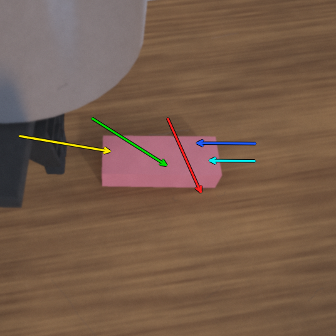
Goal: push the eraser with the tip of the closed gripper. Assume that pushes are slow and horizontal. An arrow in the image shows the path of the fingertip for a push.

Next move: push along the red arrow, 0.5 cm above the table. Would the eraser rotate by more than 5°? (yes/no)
yes
